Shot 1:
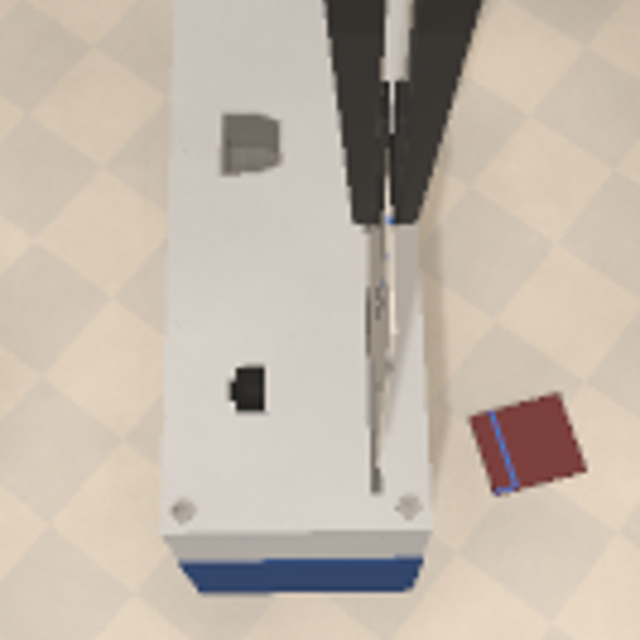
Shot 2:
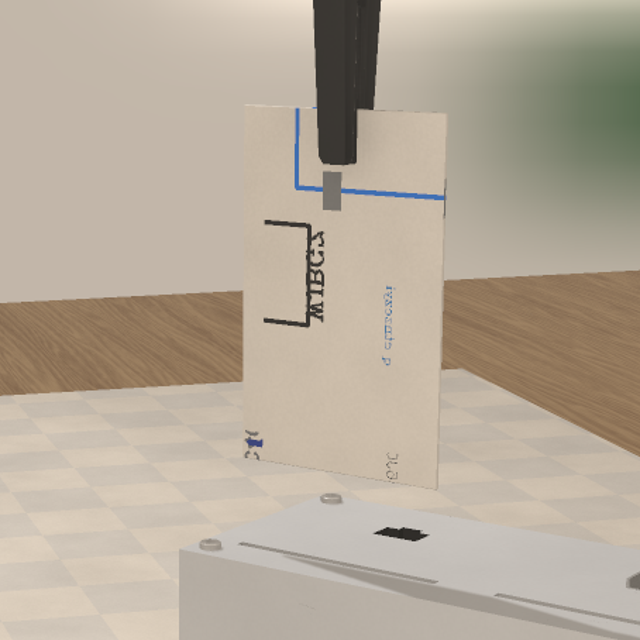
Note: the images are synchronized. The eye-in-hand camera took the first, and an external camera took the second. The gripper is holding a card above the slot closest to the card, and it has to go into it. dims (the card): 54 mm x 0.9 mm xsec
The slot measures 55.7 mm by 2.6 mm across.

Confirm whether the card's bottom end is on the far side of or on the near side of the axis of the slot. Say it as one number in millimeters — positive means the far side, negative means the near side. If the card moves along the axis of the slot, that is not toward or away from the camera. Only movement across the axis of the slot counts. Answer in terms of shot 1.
-0.1
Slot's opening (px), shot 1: [373, 386]
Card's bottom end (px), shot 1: [373, 357]
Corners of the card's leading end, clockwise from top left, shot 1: [368, 257], [371, 257], [379, 462], [375, 462]
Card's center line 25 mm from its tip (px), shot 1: [376, 317]
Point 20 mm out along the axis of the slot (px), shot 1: [375, 359]
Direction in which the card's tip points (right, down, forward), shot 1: [0.03, 0.32, 0.95]
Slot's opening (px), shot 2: [334, 562]
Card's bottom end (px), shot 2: [337, 472]
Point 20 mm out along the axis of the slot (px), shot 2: [336, 481]
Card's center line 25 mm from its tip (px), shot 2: [338, 370]
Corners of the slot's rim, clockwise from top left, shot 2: [236, 544], [242, 542], [439, 581], [434, 583]
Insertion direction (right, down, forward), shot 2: [0.02, 0.97, 0.24]
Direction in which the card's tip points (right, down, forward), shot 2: [0.02, 0.97, 0.24]
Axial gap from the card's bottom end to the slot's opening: 22.1 mm
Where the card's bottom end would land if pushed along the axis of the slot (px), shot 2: [335, 561]
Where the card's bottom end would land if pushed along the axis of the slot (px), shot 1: [371, 387]

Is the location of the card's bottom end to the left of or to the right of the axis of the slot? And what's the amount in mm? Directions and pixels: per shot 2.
0.2 mm right
